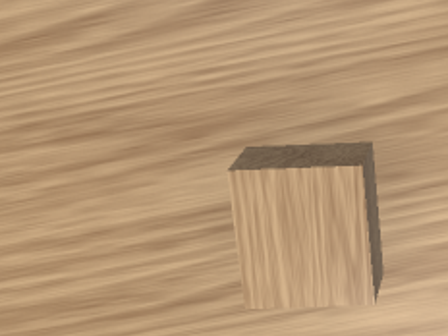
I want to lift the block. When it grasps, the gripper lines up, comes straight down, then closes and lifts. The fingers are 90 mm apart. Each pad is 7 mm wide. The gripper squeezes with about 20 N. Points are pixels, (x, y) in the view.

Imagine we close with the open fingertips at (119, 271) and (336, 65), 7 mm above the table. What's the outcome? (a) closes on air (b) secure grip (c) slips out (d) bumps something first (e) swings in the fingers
c
